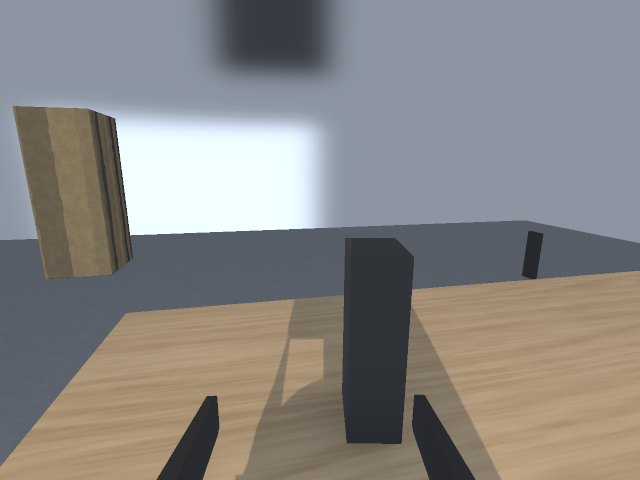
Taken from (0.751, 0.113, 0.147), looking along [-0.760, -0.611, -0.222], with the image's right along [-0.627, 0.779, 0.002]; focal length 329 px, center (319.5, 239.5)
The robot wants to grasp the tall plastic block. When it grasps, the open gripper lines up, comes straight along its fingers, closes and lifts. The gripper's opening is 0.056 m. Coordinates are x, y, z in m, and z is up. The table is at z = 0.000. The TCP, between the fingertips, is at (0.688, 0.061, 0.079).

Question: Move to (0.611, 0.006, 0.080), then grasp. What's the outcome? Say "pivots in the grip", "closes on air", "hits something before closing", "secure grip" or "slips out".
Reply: hits something before closing
